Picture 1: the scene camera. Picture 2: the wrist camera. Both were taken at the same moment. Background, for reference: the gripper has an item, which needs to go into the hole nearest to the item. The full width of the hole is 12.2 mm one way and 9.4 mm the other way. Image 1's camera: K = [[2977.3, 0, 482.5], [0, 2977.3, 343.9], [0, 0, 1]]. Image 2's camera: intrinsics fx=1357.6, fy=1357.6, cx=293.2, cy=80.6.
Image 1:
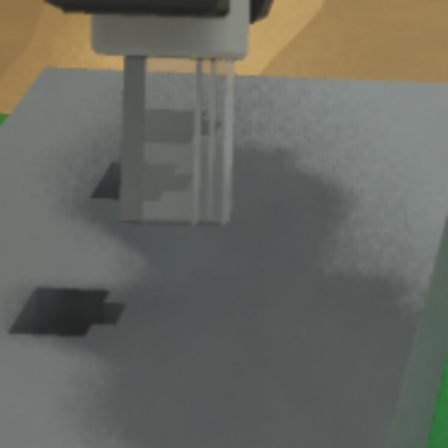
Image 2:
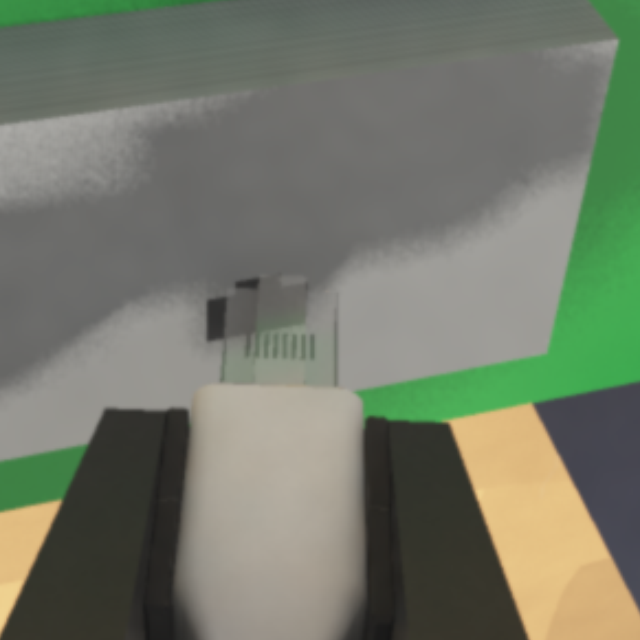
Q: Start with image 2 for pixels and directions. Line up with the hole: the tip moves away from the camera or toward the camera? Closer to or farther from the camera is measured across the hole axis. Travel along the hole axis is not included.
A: away
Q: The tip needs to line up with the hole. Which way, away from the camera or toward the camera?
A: away
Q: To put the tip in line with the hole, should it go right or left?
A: left
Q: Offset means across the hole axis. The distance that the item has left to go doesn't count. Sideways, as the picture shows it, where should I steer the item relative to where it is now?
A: Further left
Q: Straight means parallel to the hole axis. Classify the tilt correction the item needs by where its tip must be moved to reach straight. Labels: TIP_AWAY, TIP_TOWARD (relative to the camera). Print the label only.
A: TIP_TOWARD
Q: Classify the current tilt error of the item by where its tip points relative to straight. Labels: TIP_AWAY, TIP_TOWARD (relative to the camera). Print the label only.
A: TIP_AWAY
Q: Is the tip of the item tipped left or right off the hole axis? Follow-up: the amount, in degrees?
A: right, 16°
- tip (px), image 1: [166, 221]
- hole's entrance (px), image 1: [59, 311]
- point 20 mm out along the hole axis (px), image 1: [52, 105]
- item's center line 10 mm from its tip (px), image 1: [169, 112]
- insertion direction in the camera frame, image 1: [-0.02, 0.93, 0.37]
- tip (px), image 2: [281, 309]
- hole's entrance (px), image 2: [257, 312]
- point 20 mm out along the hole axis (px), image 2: [303, 448]
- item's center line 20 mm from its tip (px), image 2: [275, 464]
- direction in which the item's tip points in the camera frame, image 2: [0.02, -0.61, 0.79]
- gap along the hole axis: 9.4 mm
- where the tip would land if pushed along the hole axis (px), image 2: [260, 249]
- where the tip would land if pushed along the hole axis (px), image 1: [168, 316]
